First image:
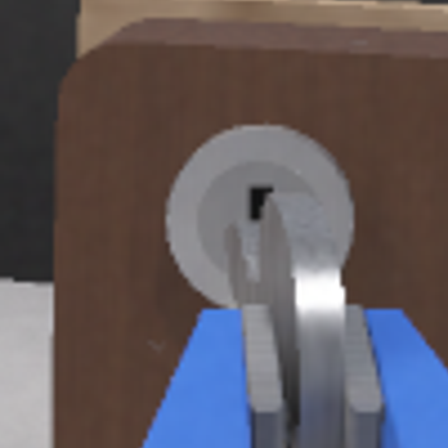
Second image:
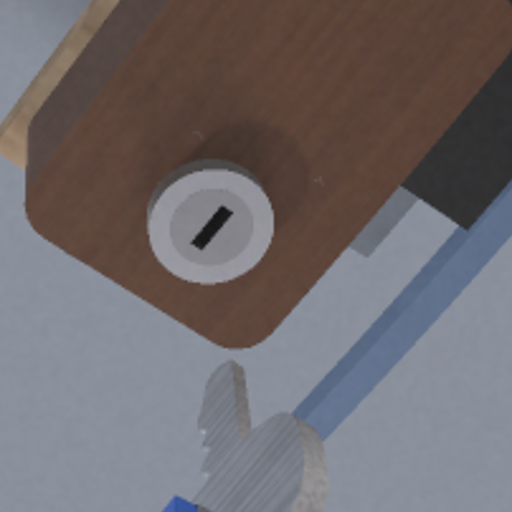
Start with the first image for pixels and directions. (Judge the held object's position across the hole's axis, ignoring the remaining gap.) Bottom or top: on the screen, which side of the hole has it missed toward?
top

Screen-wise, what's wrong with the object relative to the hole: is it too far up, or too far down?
It's too far up on the screen.

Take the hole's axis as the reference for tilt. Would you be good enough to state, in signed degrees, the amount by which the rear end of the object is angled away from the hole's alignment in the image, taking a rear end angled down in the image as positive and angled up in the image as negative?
+4°

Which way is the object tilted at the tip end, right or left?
Left

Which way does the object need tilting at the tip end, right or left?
Right

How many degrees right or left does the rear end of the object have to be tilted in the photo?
10° left.

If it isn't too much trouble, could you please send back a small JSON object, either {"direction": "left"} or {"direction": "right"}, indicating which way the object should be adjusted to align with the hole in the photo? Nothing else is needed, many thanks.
{"direction": "left"}

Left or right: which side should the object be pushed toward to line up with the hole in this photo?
left
